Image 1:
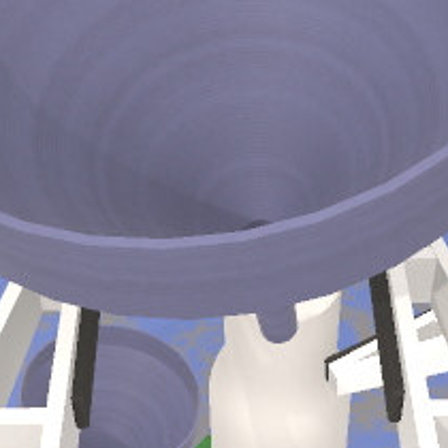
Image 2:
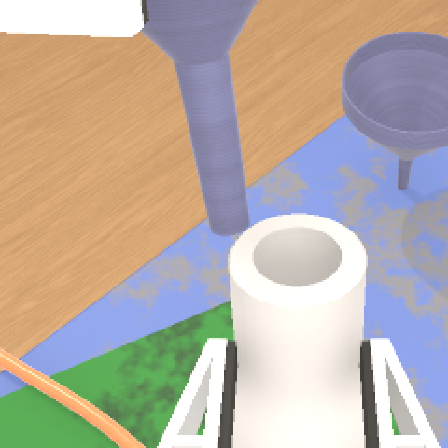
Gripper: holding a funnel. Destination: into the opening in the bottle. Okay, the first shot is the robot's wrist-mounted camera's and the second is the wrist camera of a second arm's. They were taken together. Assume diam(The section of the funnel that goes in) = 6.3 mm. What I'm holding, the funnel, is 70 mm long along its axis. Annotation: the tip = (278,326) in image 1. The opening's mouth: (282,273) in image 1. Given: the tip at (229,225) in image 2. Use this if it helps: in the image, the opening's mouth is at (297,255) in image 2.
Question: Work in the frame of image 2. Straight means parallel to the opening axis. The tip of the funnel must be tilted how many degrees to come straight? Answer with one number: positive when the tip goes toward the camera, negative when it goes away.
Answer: -11°

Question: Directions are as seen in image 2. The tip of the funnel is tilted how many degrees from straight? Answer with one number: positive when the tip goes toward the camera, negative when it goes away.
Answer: +11°

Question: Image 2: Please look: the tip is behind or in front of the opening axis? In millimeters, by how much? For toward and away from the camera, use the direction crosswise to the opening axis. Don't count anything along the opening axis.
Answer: behind, 5.5 mm

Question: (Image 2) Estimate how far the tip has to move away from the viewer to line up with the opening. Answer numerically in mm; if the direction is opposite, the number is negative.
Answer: -5.5

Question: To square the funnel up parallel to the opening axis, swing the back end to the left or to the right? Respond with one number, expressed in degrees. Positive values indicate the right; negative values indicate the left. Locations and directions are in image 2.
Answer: 5

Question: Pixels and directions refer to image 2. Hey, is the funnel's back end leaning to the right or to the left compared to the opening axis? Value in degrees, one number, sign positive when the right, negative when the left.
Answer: -5
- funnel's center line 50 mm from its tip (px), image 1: (228,85)
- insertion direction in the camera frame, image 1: [0.01, 0.77, 0.64]
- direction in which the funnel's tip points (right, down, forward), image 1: [0.13, 0.64, 0.75]
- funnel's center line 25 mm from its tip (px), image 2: (196,29)
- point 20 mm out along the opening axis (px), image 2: (295,116)
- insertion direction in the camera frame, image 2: [0.01, 0.73, 0.68]
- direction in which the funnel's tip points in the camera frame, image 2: [0.11, 0.84, 0.54]
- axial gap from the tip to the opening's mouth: 0.7 mm
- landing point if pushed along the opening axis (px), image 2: (230,229)
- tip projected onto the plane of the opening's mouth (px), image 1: (278,329)

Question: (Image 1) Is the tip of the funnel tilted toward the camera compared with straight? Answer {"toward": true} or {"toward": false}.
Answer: {"toward": false}

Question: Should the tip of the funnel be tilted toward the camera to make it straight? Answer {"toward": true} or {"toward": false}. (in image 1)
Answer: {"toward": true}
